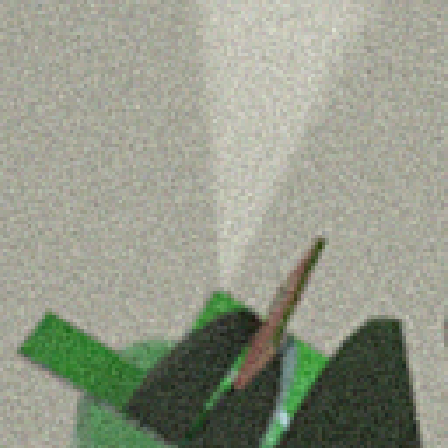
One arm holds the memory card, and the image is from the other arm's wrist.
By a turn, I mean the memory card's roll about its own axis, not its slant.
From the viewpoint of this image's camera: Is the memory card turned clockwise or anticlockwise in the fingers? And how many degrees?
anticlockwise, 6°
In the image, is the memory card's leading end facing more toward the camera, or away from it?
toward
